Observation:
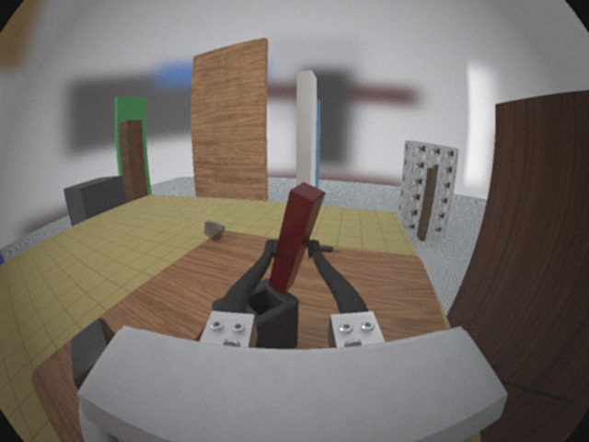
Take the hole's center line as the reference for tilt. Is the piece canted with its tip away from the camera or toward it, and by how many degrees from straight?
Tip away from the camera, 18.1°
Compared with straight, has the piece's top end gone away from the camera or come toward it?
Toward
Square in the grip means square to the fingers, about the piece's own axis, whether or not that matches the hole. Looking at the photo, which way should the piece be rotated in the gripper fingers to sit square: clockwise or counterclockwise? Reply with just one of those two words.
counterclockwise
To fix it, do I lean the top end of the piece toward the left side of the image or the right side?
Left side
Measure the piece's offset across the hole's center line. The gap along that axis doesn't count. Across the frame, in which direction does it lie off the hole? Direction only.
right
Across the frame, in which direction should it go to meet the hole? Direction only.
left
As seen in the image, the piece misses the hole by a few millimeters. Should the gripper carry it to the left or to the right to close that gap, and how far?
To the left, 15.1 mm
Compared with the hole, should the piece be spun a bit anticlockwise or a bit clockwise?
clockwise
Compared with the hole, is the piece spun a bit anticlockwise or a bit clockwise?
anticlockwise
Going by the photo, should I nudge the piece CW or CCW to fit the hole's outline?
Nudge it 19.1° CW.
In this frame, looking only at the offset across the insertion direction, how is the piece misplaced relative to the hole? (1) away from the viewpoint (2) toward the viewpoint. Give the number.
1
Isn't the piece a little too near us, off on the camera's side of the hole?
No
